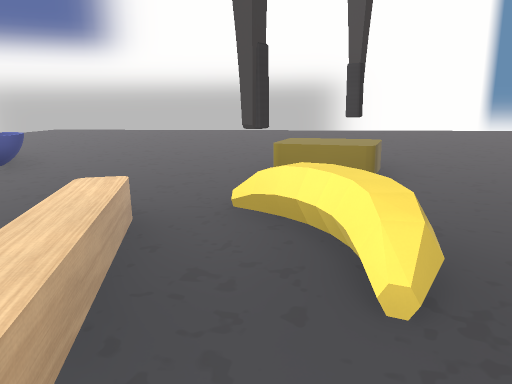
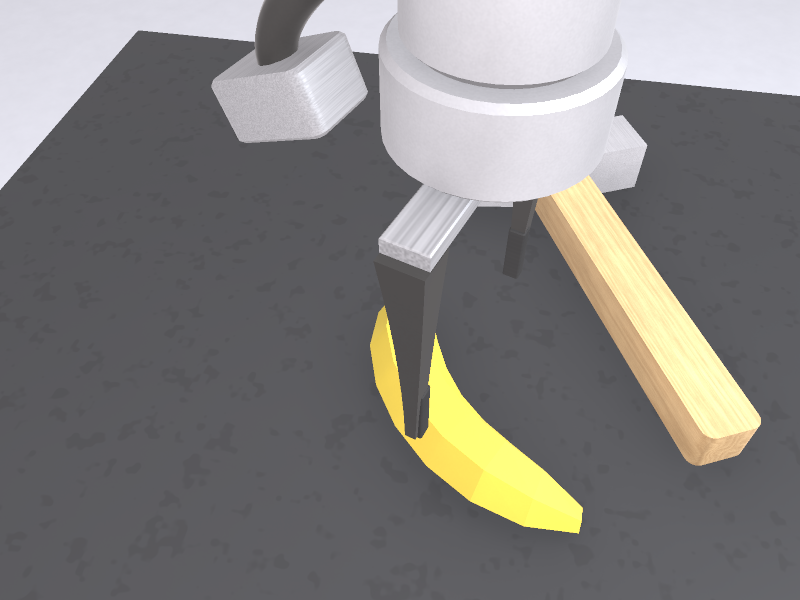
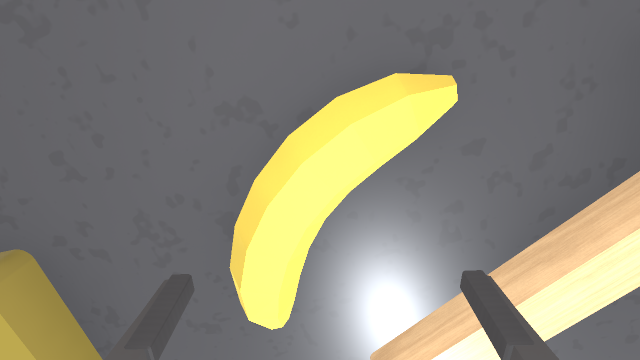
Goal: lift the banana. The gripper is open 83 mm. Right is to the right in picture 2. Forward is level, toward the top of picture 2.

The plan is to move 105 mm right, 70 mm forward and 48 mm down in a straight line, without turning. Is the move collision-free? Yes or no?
No
